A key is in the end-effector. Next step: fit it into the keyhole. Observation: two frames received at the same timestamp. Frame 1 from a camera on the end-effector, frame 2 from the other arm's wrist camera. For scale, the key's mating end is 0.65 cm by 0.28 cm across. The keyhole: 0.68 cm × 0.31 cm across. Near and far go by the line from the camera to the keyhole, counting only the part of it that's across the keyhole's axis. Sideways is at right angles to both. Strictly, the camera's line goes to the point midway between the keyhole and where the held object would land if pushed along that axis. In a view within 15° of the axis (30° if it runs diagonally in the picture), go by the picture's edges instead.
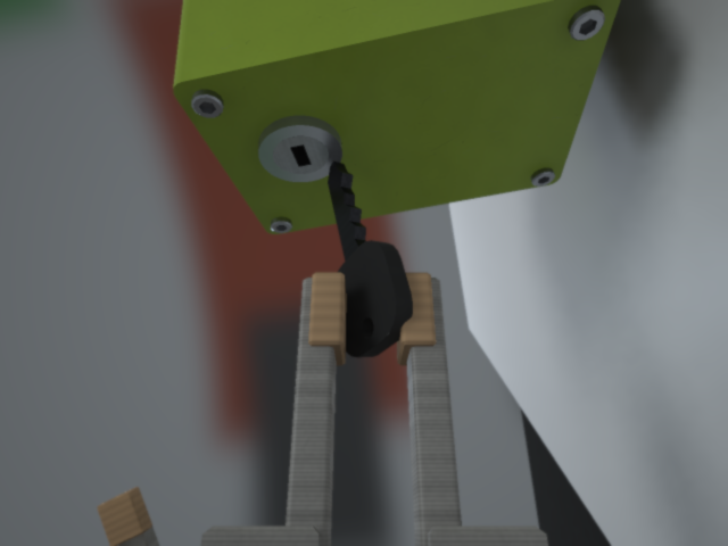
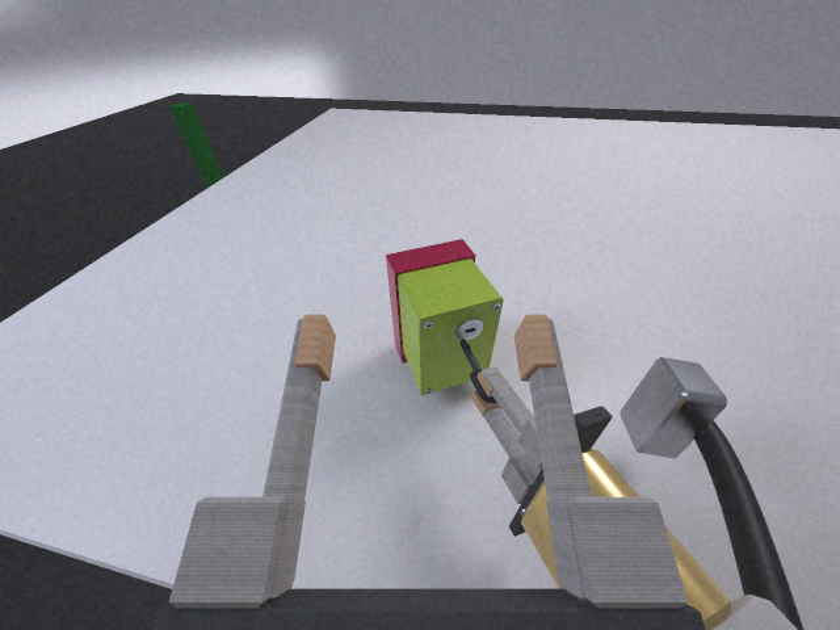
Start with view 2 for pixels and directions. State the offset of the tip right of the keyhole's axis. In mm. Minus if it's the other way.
-7.5
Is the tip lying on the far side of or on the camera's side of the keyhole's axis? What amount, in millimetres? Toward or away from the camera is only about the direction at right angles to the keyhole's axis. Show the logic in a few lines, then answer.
View 2: tip at (462, 340), keyhole at (470, 330)
View 1: tip at (336, 165), keyhole at (301, 155)
Let g be the gap along the axis, d the offset away from view 2's camera, and s the offset to the right in view 2
s ≈ -7.5 mm
In view 2 it looks 2.8 mm out along the axis: 0.81 g + 0.59 d + 0.01 s = 2.8
In view 1 it looks 2.3 mm out along the axis: 0.75 g - 0.41 d - 0.52 s = 2.3
Solving: g = 0.3 mm, d = 4.5 mm
Final answer: far side, 4.5 mm
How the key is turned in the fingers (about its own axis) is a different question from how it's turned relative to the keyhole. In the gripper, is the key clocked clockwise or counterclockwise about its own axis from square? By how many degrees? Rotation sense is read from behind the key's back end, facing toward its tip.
clockwise, 31°
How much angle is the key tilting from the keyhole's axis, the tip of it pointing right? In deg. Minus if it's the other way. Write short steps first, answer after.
Tip at (462, 340)
30 mm back along its center line: (482, 378)
If it were straight, that would be at (483, 375)
The difference has a component of 2.2 px left
At about 1.67 px/mm, that's 2.2 / 1.67 = 1.3 mm
Its back end leans asin(1.3 / 30) = 2° that way, so its tip points right
Final answer: 2
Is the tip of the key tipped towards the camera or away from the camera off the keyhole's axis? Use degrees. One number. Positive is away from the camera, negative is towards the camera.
-6
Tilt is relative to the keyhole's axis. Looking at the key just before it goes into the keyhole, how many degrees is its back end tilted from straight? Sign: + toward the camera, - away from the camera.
-6°
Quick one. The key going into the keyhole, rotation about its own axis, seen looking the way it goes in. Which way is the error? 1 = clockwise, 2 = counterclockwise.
1
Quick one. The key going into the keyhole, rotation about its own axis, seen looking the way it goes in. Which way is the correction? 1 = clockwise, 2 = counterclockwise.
2
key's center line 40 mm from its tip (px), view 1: (374, 321)
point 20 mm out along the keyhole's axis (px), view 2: (484, 353)
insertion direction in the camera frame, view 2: [-0.33, -0.66, 0.68]
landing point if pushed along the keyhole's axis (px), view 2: (462, 339)
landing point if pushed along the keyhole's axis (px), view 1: (336, 164)
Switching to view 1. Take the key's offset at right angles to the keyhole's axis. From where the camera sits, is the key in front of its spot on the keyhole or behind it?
behind
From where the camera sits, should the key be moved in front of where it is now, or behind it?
in front
